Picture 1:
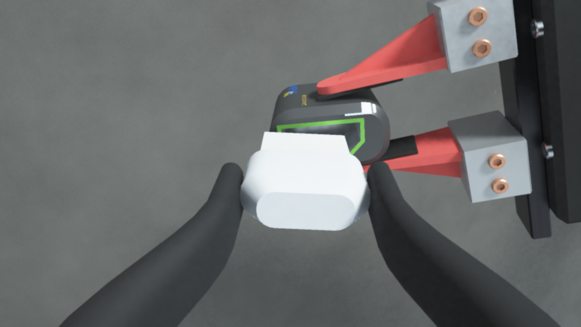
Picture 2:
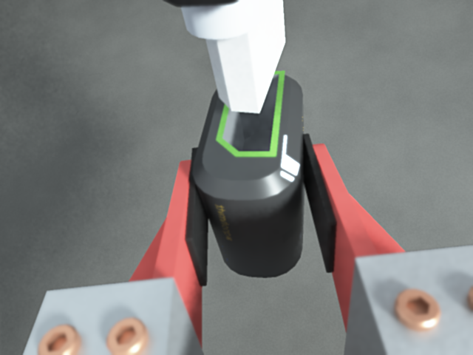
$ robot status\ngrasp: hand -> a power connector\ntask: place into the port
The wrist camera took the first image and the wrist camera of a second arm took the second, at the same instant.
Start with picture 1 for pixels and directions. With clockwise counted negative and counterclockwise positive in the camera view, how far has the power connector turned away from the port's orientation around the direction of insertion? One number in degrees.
-8.3°
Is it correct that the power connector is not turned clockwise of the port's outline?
No
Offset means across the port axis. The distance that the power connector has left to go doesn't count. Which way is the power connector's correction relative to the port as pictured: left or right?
Right
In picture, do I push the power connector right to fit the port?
Yes
